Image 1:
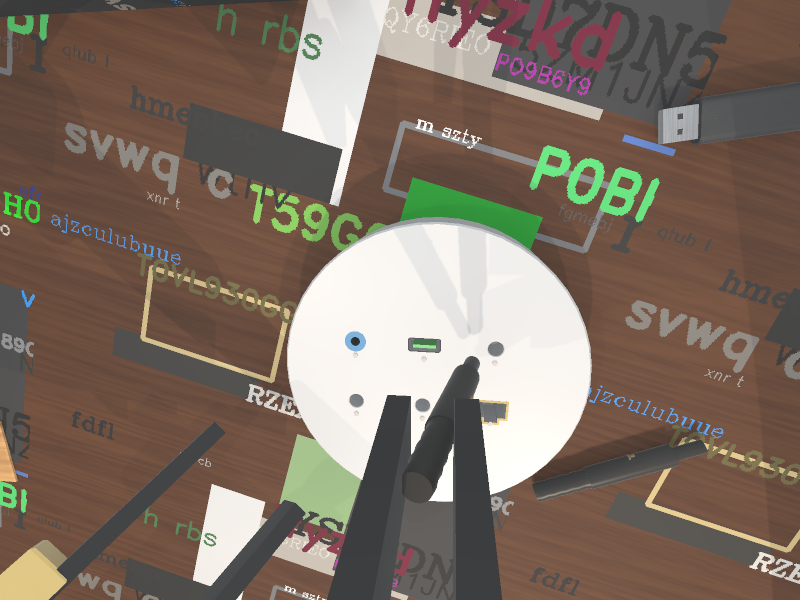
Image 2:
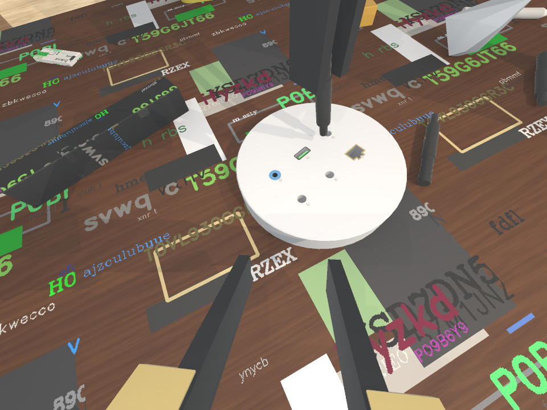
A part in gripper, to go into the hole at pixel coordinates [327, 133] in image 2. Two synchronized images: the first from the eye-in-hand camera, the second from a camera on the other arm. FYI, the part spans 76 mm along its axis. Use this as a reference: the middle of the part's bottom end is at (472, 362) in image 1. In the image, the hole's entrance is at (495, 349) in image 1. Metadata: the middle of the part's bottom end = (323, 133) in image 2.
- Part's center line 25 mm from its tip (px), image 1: (459, 391)
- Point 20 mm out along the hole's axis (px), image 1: (501, 370)
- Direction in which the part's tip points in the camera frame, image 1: [0.33, -0.24, 0.91]
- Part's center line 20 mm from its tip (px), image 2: (323, 115)
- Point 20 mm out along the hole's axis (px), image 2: (332, 112)
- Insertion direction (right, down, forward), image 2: [0.06, 0.44, 0.90]
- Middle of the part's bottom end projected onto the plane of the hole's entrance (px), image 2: (321, 141)
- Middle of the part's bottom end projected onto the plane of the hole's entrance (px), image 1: (471, 353)
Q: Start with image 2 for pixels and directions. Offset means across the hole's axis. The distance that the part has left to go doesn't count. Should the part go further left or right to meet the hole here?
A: right
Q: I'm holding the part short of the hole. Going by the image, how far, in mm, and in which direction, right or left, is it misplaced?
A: 2.9 mm, left
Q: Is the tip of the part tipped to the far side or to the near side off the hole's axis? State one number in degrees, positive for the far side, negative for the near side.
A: 10
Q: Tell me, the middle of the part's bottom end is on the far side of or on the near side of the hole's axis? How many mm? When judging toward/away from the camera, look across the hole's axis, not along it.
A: 9.4 mm to the near side
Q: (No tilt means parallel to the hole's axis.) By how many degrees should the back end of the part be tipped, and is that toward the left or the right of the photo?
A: 7°, toward the right.
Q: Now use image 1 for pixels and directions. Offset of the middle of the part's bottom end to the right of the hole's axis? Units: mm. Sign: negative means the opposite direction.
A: -9.9
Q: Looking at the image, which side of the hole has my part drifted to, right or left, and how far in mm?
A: Left, 9.9 mm
